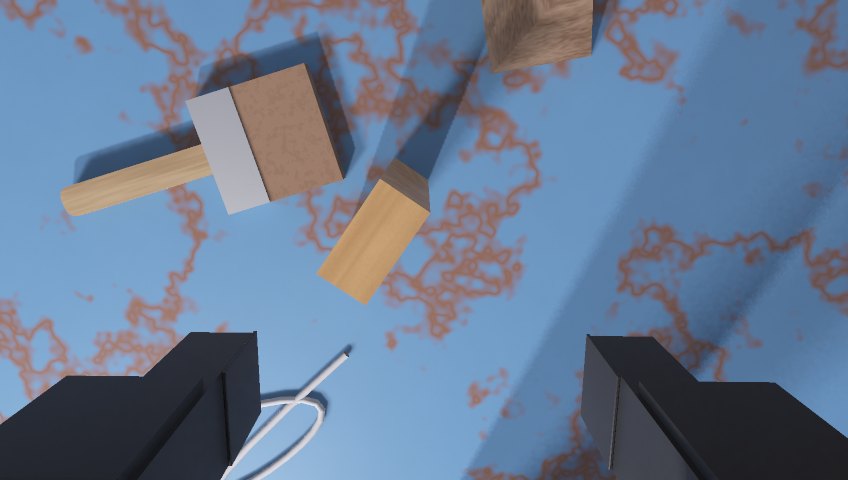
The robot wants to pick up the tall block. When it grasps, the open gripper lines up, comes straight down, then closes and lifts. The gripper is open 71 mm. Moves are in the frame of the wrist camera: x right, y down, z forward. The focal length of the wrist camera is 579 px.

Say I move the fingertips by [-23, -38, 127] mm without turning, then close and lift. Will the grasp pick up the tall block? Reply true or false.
true

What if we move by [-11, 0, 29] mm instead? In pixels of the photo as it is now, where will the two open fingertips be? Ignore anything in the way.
[248, 347] and [511, 349]
